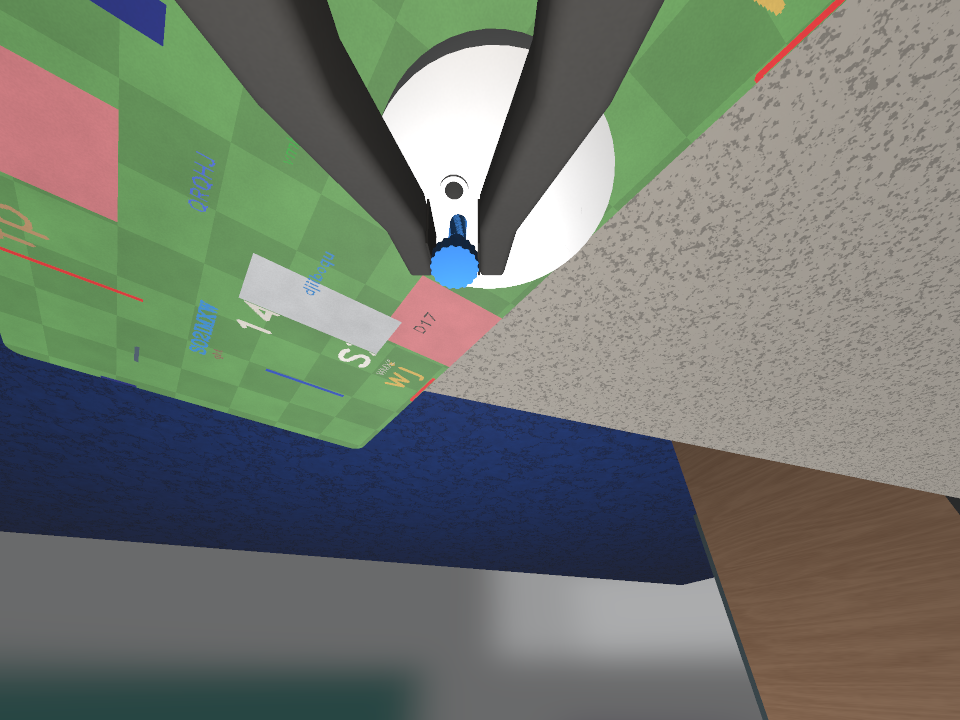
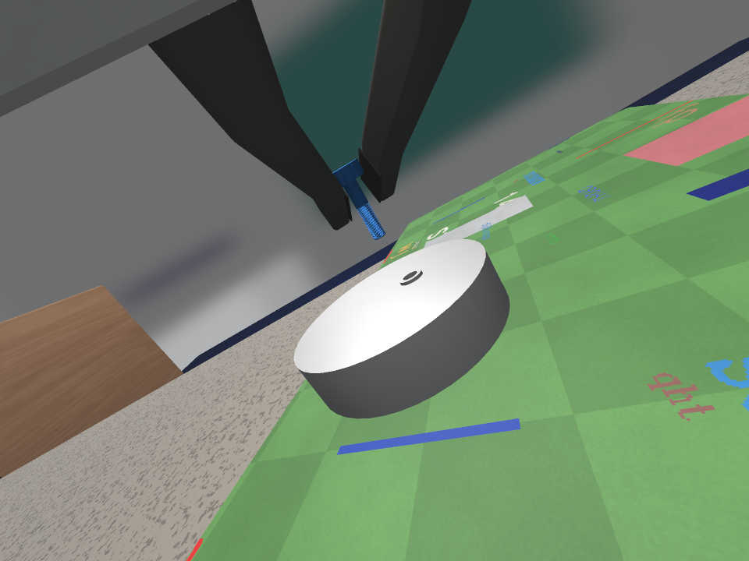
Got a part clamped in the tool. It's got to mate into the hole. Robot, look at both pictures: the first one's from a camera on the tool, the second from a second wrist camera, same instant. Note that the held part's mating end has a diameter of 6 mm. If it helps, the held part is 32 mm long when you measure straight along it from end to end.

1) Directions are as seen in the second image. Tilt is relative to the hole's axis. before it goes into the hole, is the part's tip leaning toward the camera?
no

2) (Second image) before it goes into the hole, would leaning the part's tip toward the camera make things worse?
no

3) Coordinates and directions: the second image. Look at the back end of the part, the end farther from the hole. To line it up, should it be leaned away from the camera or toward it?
Away

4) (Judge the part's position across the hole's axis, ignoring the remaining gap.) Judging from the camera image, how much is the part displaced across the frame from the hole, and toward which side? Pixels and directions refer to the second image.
2.5 mm toward the left

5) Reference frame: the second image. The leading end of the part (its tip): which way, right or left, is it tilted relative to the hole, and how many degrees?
Left, 2°

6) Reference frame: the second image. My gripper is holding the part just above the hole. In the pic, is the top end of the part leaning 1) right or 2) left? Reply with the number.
1

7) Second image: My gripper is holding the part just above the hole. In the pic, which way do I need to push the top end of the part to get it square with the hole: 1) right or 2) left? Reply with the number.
2
